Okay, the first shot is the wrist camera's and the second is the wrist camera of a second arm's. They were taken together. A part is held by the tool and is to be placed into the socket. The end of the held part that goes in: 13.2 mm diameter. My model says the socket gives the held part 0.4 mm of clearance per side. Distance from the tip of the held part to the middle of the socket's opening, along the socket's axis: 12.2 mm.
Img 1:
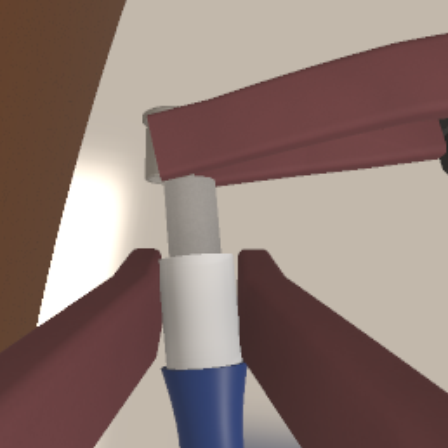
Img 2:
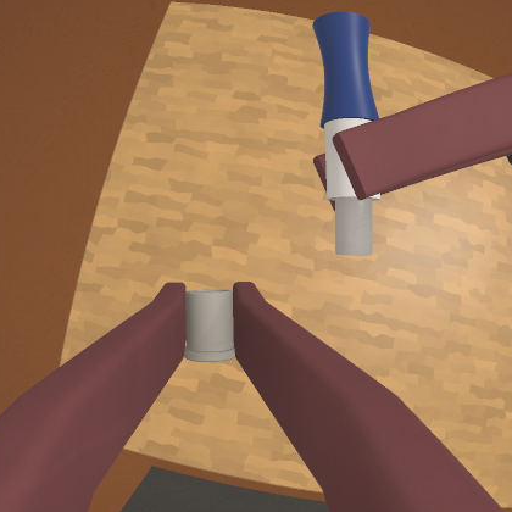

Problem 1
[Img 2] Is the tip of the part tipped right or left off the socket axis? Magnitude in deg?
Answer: 1° left
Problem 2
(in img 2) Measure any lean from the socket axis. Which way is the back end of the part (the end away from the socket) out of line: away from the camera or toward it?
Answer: Toward it
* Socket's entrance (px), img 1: (169, 179)
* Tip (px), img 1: (189, 182)
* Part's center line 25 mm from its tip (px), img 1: (197, 279)
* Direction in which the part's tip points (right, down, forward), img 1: [-0.08, -1.00, 0.03]
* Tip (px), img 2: (353, 254)
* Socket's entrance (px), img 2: (208, 290)
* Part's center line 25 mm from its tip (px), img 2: (353, 183)
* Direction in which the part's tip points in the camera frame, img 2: [0.02, 0.98, 0.18]
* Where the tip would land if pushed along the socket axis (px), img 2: (354, 289)
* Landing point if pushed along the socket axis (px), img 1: (190, 136)
